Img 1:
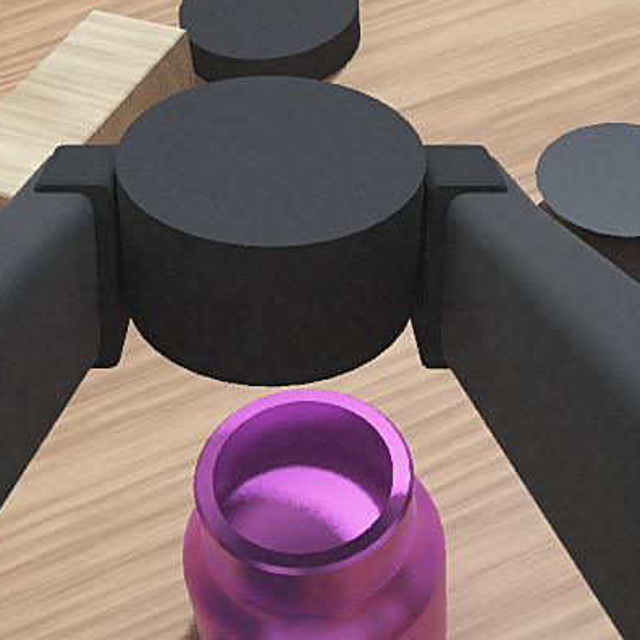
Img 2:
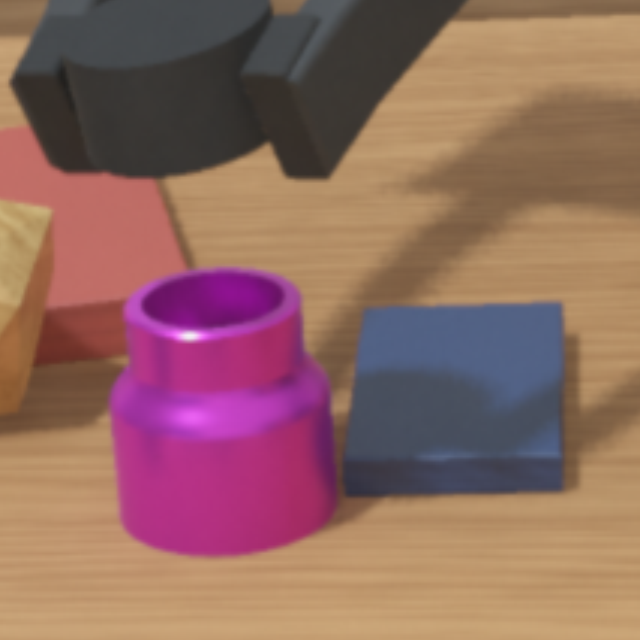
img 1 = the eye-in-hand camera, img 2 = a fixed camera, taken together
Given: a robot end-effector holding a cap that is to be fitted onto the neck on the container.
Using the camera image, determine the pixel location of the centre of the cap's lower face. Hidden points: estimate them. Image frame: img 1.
[270, 288]
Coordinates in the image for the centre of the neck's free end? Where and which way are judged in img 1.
[302, 473]
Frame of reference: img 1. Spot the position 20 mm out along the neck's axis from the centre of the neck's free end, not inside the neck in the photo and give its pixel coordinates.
[290, 387]
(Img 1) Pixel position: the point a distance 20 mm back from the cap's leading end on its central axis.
[270, 163]
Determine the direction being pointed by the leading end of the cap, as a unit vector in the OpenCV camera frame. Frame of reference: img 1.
[0.01, 0.82, 0.57]
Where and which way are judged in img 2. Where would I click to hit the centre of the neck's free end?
[212, 299]
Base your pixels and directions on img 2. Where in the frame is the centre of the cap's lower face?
[191, 131]
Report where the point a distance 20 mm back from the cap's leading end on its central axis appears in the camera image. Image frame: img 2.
[166, 29]
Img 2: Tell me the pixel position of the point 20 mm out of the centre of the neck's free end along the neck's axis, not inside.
[205, 198]
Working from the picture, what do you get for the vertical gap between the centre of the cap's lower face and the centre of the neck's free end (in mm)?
35 mm
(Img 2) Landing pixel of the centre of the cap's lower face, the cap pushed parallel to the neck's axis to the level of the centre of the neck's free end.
[205, 310]
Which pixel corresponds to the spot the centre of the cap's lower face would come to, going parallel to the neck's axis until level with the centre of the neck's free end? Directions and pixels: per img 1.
[293, 445]
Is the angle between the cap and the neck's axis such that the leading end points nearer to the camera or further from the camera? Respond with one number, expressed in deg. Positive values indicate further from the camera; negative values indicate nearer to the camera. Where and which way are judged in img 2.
3.1
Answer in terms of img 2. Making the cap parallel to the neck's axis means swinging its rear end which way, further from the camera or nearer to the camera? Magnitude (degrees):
further, 3.1 degrees
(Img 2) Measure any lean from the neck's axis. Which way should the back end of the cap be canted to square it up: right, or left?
It should be canted right.
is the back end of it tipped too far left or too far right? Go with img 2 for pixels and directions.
left
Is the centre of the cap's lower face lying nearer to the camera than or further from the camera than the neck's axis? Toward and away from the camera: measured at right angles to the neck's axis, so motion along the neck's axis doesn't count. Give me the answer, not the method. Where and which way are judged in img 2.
nearer
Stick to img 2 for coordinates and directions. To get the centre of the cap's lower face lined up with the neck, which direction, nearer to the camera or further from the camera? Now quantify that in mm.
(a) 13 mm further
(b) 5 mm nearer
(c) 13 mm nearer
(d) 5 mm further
d
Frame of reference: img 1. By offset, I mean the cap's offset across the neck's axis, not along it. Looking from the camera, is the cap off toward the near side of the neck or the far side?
Far side
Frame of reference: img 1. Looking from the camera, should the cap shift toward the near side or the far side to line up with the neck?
Near side
